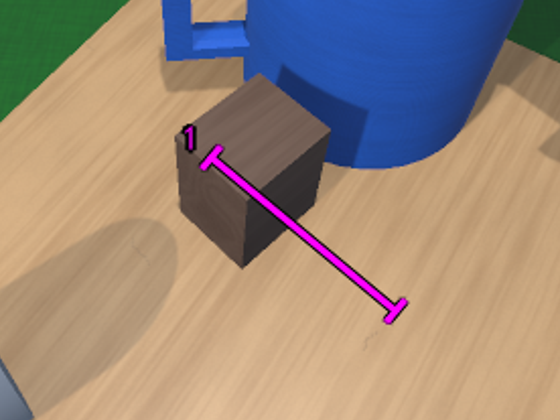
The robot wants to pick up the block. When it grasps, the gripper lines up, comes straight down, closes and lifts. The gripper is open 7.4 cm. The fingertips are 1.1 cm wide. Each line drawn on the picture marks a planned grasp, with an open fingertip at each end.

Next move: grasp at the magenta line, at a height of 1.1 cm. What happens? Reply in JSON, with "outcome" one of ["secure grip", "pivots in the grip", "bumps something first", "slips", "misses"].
{"outcome": "secure grip"}
